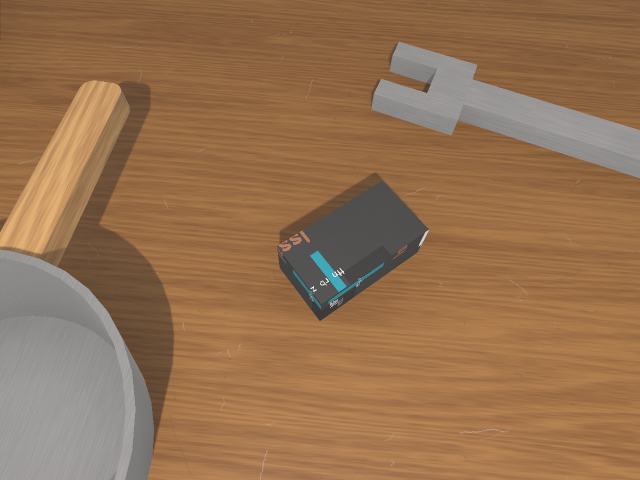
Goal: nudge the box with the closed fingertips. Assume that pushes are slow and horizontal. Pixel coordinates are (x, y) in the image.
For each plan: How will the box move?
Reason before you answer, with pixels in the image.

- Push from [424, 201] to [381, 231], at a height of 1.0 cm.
Center of mass: [351, 249]
Looking along the push, its line passes 0.1 cm right of the center of mass.
That leaves almost no lever to turn it.
Answer: It slides along with almost no turn.
